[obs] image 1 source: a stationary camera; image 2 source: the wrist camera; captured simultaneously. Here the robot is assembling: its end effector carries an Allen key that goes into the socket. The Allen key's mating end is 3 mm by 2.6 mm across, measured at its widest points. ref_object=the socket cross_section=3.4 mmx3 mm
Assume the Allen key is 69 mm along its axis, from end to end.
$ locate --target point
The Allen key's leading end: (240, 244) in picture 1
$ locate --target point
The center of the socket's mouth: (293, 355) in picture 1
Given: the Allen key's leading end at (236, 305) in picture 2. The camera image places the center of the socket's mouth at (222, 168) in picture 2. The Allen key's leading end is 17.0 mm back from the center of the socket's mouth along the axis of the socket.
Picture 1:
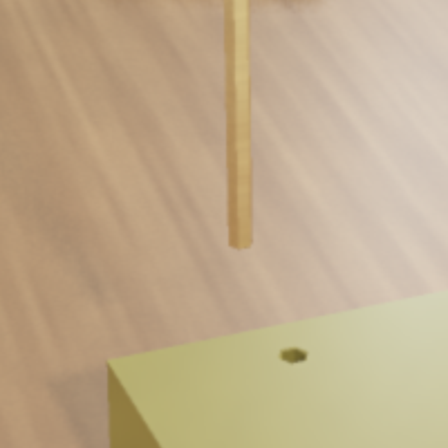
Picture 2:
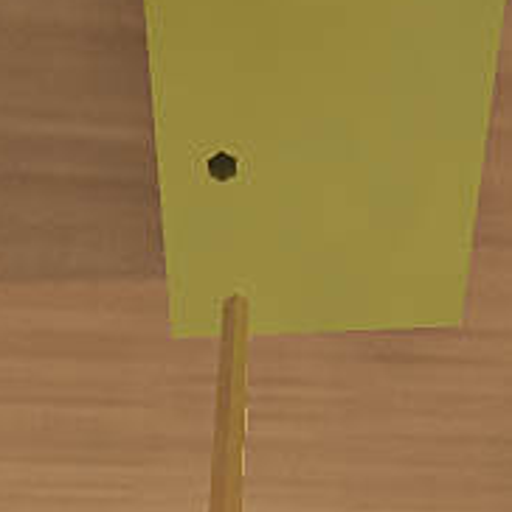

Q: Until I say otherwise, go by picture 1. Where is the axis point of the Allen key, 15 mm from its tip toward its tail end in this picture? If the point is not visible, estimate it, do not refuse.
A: (238, 123)

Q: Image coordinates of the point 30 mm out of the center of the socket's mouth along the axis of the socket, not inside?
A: (298, 132)

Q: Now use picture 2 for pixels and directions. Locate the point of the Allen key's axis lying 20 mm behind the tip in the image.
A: (230, 420)

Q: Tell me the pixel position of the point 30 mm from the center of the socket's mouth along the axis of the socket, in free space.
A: (237, 310)

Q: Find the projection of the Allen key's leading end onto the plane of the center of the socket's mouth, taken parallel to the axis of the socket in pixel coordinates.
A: (228, 228)

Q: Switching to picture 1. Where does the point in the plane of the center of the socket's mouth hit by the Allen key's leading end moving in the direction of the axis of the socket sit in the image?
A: (239, 368)

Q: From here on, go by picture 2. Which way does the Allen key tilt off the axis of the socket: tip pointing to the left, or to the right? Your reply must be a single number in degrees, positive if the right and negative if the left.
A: 4.5

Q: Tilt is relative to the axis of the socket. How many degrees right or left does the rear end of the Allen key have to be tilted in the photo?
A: 4.5° right.

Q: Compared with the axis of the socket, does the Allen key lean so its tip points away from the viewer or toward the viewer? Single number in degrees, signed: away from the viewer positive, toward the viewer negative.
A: 0.8

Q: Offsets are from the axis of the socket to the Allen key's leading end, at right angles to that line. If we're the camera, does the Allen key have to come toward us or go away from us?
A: toward us

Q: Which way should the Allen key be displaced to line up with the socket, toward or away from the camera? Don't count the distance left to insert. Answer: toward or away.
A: toward

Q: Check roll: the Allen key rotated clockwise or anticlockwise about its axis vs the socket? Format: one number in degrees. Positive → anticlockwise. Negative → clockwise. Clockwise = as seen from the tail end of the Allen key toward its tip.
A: 0.0
